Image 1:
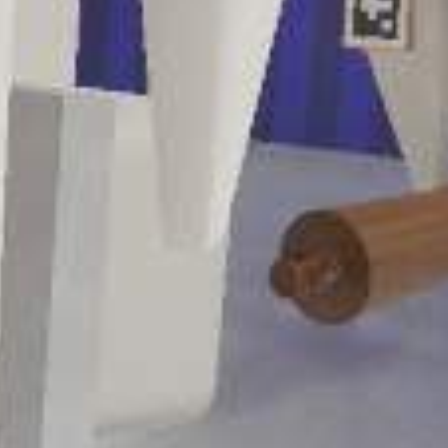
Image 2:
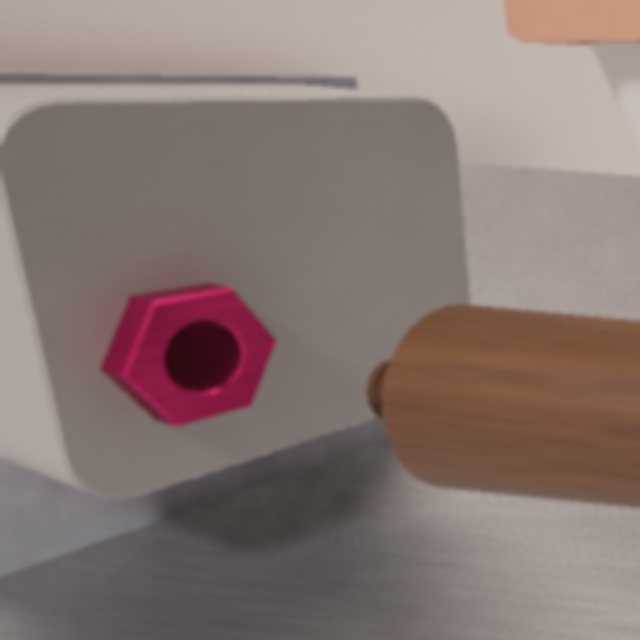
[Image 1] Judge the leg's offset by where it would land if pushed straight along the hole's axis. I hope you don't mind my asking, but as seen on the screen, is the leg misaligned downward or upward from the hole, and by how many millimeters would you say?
Upward, 1.2 mm
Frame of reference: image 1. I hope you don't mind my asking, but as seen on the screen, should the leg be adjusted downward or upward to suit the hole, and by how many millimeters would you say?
Downward, 1.2 mm
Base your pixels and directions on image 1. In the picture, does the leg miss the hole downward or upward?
It misses upward in the picture.
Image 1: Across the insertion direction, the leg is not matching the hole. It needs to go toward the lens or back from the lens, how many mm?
Toward the lens, 4.2 mm.
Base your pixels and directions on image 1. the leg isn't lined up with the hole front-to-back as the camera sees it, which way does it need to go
forward, toward the camera
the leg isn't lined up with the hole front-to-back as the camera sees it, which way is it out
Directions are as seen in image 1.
back, away from the camera
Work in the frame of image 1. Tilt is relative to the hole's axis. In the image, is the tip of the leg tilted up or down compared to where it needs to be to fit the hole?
down
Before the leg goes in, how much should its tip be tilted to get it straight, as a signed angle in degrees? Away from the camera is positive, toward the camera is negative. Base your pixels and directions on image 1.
+2°
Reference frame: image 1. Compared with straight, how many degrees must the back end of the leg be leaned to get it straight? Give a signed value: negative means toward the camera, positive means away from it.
-2°
